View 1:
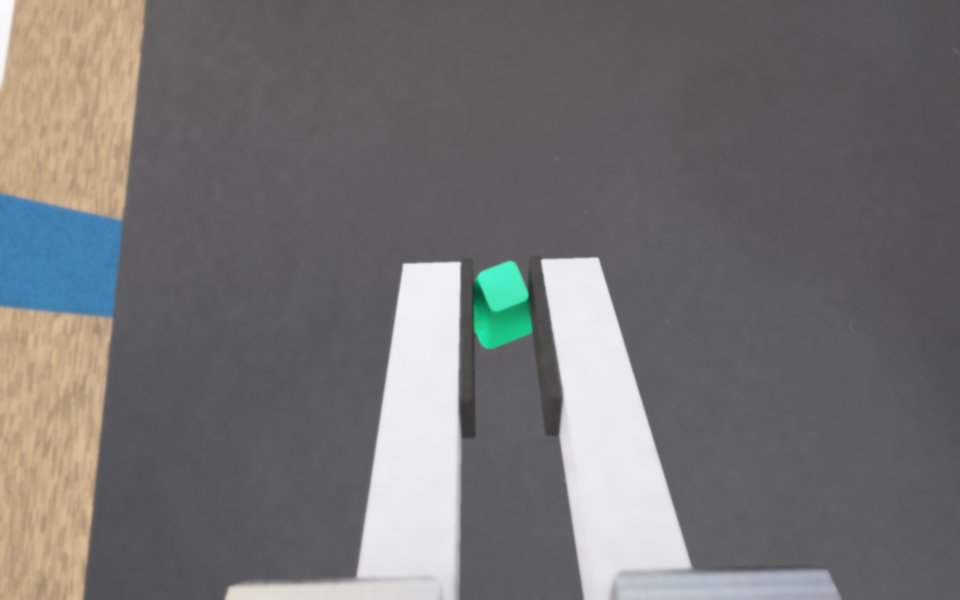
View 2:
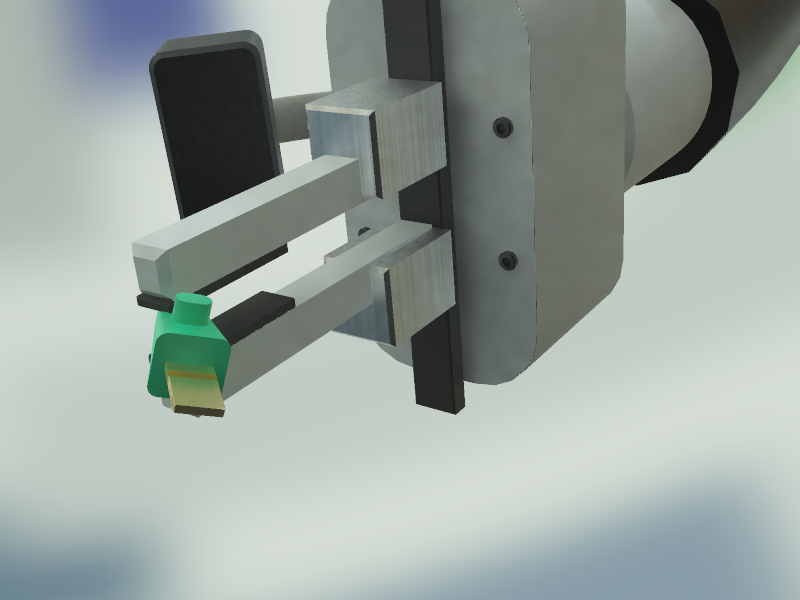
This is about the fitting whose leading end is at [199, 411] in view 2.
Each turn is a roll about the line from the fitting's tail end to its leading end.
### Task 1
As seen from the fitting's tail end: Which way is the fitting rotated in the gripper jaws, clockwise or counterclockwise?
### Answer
Counterclockwise
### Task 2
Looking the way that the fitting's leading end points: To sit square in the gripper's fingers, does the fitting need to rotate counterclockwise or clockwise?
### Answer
Clockwise
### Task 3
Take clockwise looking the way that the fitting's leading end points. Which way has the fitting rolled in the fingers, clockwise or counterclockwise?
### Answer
Counterclockwise
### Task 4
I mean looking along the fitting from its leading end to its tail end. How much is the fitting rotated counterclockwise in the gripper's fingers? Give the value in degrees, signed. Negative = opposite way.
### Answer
-20
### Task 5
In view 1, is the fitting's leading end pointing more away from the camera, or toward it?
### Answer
Away
